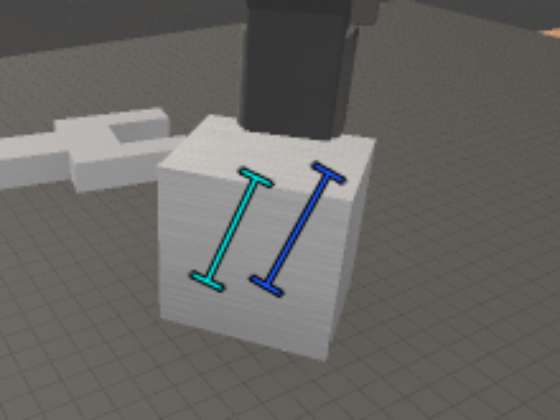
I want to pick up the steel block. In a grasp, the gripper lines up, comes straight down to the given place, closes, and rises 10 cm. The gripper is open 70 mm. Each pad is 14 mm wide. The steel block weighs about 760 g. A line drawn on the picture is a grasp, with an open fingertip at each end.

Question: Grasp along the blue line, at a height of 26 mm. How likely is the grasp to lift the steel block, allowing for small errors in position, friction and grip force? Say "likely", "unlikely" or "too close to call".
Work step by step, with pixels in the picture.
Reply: Open fingertips: (266, 285) and (328, 173)
Way in: clear.
The fingers overlap it by 24 mm from their tips.
Width at the pads: 39 mm
Once gripped, the pads press on it head-on.
Weight: about 760 g
Center of mass: (264, 231), 9 mm horizontally from the middle of where it's gripped
The pads can hold that.
Answer: likely
